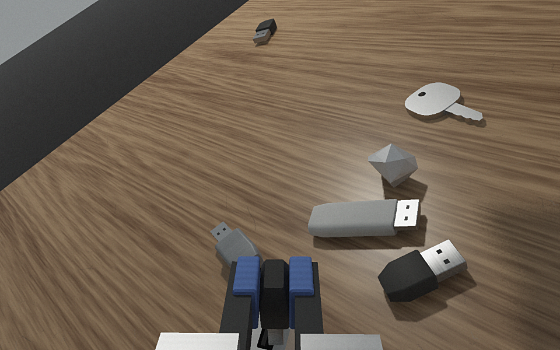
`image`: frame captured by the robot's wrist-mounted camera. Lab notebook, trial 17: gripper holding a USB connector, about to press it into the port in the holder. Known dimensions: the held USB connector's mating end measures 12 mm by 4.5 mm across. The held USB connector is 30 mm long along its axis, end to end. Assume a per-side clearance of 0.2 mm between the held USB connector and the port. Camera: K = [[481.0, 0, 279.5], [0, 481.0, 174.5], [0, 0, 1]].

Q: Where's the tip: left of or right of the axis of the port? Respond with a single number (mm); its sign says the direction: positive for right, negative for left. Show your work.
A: Tip at [276, 326], port at [269, 330]
Gap along the axis ≈ 1.5 mm
Pushed straight in, it lands at [276, 329]
Its miss has a component of 7.0 px right
Scale that way ≈ 3.21 px/mm
Offset = 7.0 / 3.21 = 2.2 mm
So: 2.2
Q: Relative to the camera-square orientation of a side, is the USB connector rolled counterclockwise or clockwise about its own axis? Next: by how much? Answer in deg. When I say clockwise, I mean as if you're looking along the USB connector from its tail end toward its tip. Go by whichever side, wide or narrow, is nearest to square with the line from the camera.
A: Clockwise, 3°
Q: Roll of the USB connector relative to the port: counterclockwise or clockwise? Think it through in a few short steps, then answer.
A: Across its tip, its midline runs from [269, 326] to [283, 326]
Matched to the port, that would run from [269, 325] to [283, 328]
So it's rolled about 13° counterclockwise
So: Counterclockwise
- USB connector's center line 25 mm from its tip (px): [274, 283]
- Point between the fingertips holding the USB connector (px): [275, 274]
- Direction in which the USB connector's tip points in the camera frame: [0.01, 0.70, 0.71]
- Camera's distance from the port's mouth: 15.7 cm
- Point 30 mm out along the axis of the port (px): [266, 277]
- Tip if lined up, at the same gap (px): [269, 328]
